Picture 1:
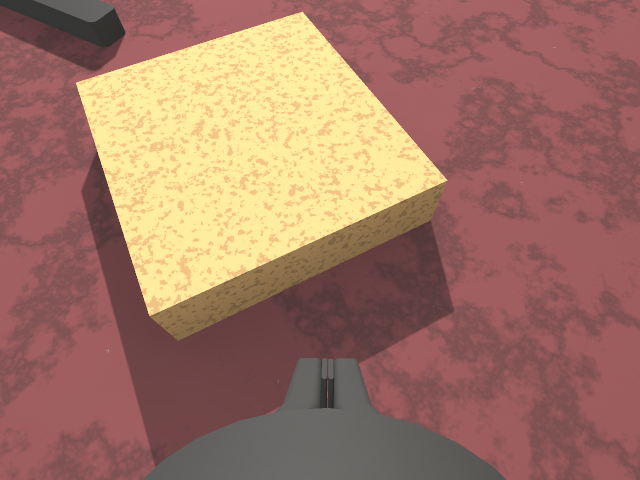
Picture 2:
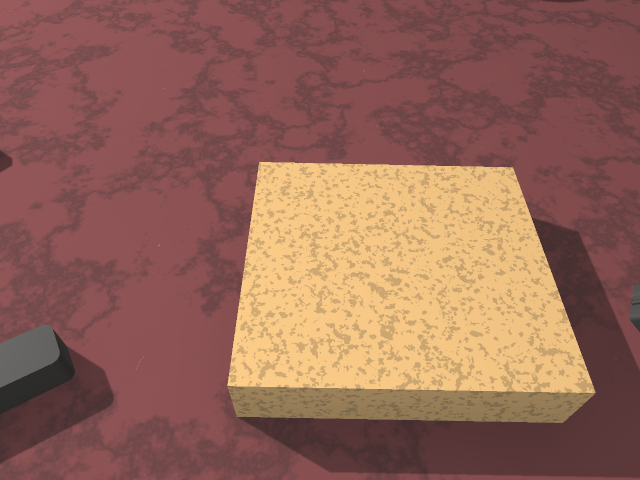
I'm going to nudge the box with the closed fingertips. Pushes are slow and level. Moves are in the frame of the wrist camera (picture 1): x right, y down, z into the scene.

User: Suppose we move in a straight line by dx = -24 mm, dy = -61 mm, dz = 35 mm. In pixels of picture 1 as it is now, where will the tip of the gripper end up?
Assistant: [273, 217]

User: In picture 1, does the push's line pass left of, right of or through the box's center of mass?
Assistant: Through it

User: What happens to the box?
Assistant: It slides along with almost no turn.
